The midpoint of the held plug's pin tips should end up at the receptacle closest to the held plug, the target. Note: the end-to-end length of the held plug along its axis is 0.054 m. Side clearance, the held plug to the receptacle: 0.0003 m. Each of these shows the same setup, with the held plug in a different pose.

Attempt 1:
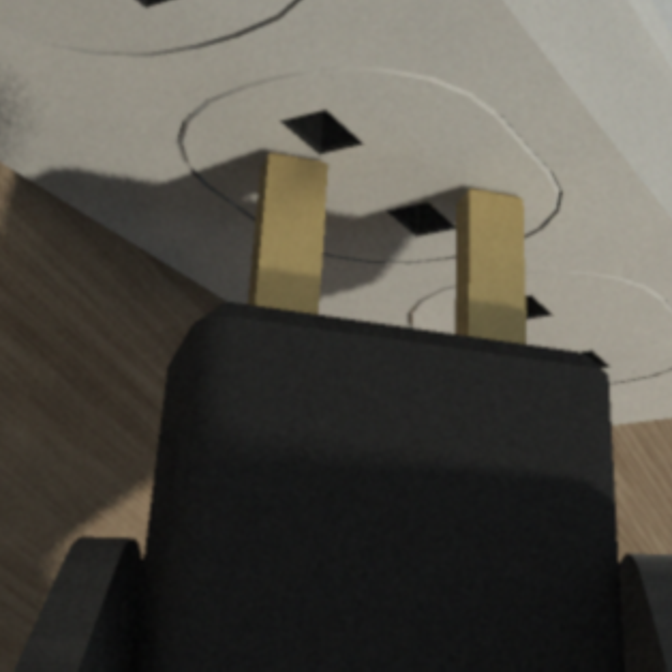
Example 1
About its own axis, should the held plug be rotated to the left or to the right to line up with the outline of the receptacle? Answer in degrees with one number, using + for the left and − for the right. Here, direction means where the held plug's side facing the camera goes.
-43.3
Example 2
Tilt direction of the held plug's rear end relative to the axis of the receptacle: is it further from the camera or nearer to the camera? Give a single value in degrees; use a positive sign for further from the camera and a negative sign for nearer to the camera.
1.3
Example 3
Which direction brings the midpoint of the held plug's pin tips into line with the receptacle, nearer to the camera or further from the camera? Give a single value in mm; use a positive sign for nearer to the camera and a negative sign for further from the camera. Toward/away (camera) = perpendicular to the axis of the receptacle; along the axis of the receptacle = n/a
-0.3
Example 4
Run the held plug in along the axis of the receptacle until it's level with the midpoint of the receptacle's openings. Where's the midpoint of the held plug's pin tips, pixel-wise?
(394, 178)

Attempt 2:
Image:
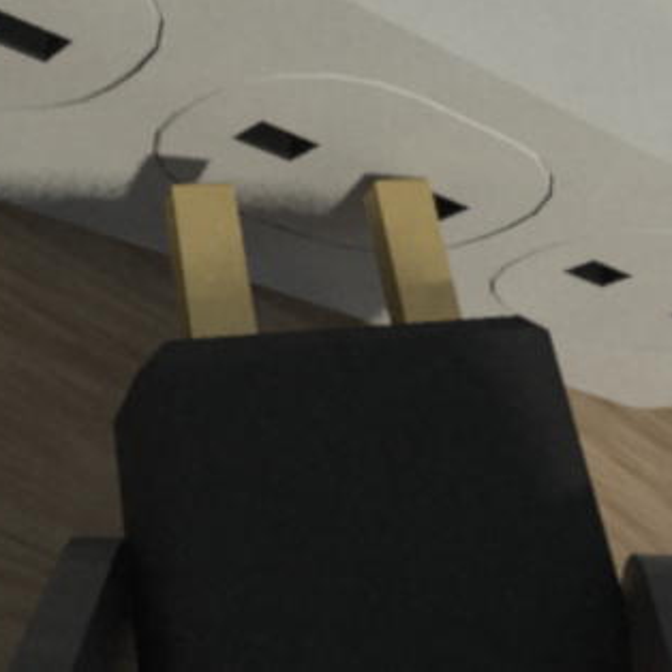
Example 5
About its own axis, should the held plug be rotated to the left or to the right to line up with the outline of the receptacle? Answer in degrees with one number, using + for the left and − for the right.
-21.2
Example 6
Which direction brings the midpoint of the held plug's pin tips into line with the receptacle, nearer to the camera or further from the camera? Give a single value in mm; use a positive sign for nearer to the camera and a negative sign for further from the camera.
-2.7
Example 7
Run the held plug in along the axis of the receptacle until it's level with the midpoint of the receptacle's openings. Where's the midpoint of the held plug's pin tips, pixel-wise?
(301, 160)

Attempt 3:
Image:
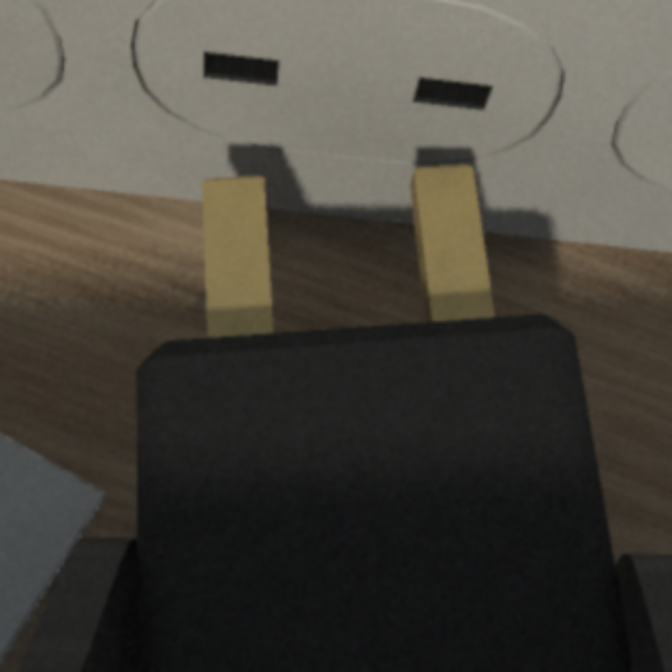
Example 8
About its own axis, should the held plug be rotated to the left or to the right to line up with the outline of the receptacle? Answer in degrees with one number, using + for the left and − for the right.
-1.2
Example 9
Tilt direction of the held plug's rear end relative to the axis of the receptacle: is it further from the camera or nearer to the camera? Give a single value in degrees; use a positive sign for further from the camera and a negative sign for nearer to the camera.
0.4
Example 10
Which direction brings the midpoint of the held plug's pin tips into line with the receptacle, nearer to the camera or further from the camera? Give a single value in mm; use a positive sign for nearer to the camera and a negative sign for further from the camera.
7.6
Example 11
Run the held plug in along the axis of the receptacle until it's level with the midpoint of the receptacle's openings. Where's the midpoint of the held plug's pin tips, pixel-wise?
(344, 116)

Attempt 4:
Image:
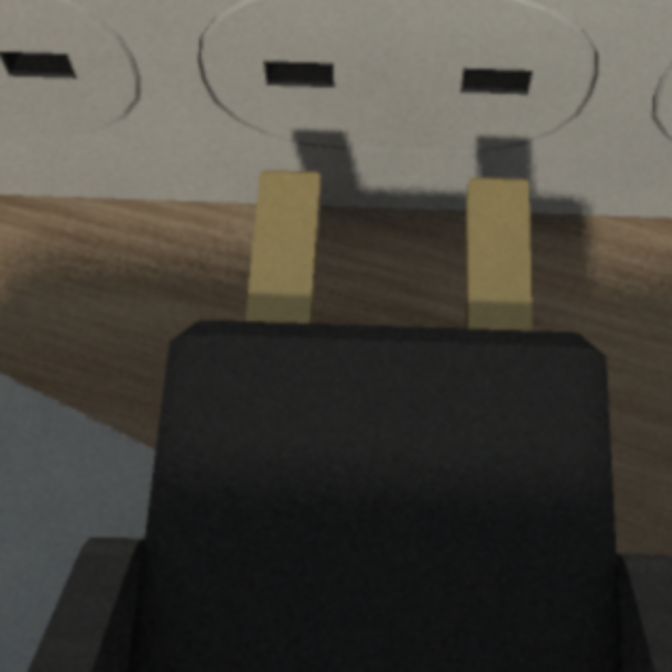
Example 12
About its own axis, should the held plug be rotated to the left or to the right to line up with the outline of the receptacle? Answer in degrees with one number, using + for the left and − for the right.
0.0
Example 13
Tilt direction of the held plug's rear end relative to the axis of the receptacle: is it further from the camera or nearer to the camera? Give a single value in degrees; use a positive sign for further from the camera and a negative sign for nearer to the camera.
0.0
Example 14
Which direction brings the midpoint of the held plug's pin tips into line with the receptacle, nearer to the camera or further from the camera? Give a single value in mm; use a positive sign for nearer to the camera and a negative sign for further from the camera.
0.0
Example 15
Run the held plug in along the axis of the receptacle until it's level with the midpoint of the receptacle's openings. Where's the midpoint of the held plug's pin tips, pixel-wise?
(397, 78)

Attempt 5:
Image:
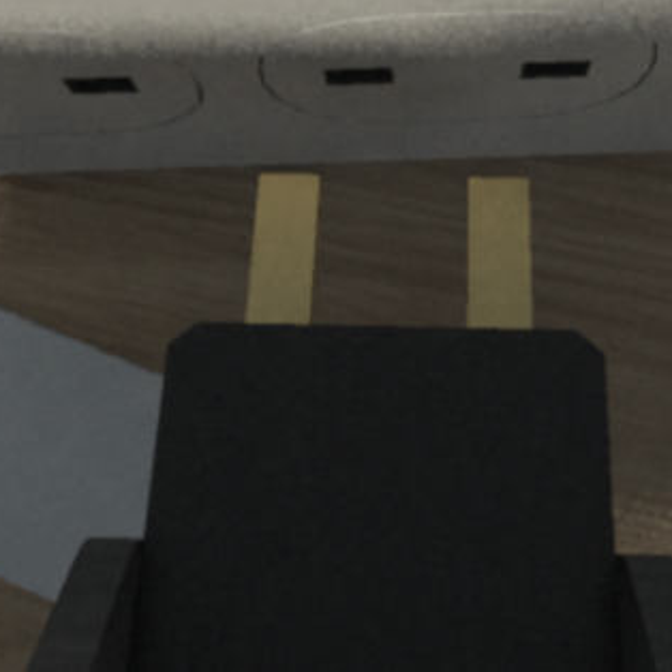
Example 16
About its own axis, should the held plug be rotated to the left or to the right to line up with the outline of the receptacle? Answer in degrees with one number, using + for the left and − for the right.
0.7
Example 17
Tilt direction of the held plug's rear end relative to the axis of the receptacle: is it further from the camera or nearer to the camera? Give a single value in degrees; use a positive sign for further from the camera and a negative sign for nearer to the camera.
-11.1
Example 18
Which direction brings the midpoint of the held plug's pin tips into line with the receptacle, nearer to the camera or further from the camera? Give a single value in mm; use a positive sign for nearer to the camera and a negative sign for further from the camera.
-3.2
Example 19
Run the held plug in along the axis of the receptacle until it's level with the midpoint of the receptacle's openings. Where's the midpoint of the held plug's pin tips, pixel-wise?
(391, 65)

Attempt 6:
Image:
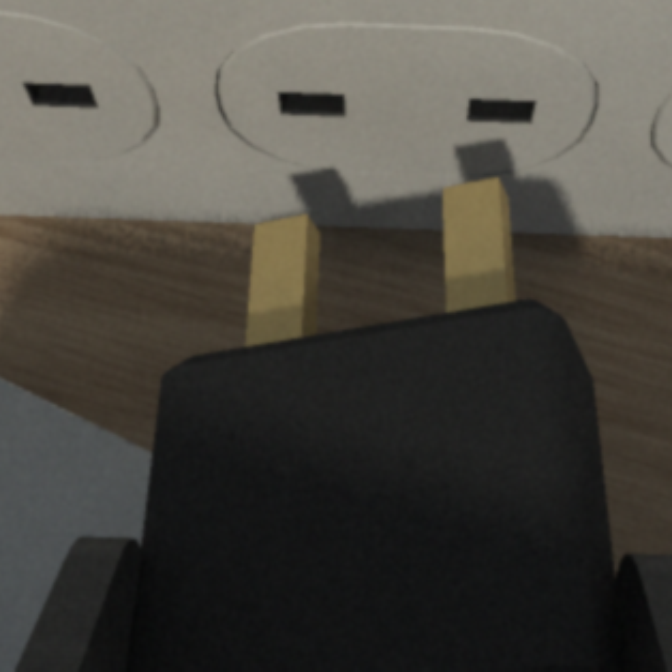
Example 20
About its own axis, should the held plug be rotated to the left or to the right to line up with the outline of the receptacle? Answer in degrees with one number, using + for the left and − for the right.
-19.5
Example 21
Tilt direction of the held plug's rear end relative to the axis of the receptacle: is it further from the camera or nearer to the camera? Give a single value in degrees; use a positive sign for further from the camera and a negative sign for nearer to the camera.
-9.0
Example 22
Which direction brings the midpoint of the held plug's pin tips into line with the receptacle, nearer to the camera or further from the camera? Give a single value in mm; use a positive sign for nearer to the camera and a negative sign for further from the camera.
-0.4
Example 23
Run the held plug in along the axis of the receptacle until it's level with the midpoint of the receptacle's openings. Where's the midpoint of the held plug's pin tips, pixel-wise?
(384, 105)

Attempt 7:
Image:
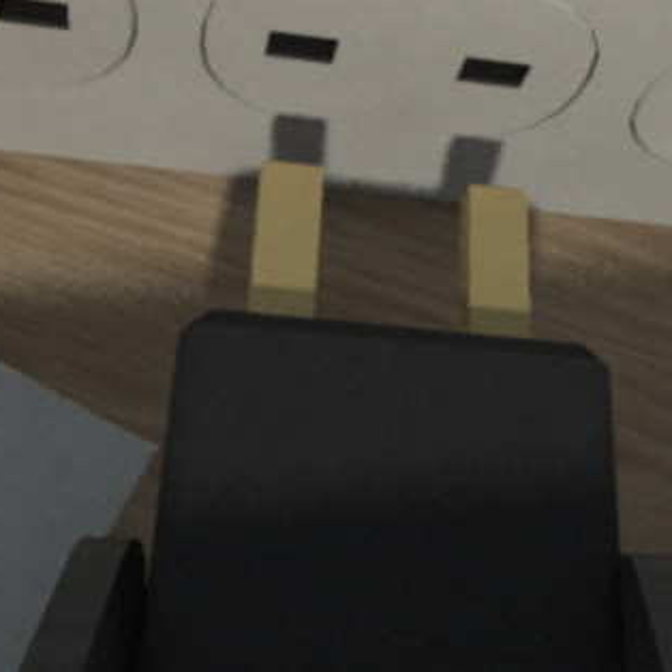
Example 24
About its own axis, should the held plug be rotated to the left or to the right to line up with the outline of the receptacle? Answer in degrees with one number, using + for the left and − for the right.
0.0
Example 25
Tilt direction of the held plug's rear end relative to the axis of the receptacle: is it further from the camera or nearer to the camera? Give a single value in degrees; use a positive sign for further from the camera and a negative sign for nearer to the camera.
0.0
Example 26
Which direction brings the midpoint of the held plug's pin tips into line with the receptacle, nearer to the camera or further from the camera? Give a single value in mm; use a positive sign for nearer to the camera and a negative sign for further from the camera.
0.2
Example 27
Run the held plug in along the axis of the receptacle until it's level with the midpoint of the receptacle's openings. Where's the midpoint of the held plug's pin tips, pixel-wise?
(398, 61)

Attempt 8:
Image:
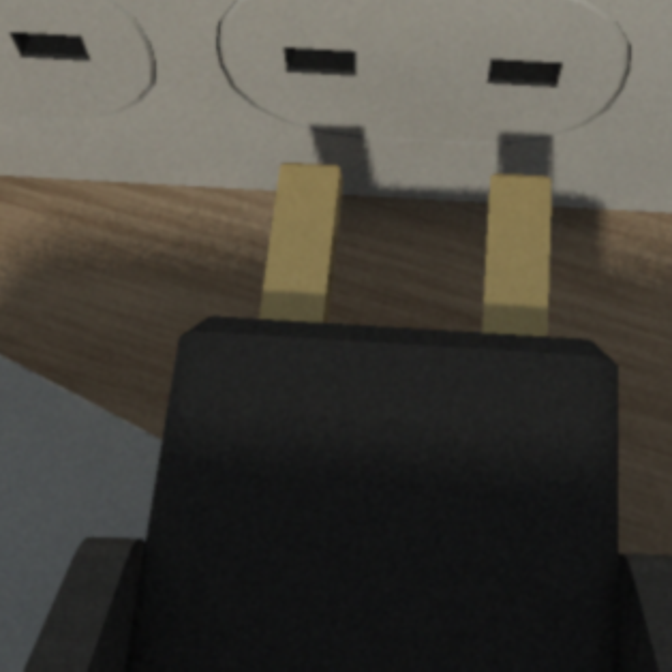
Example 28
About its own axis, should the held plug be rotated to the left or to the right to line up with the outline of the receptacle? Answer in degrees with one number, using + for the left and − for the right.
-3.7
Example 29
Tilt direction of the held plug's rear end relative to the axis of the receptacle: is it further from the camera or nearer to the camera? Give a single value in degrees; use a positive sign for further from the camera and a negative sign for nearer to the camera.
1.4
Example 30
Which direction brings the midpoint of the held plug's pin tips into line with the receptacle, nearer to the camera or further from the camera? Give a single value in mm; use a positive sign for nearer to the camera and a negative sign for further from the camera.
2.9
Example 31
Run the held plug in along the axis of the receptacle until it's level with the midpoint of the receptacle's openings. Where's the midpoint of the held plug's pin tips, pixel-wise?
(420, 80)
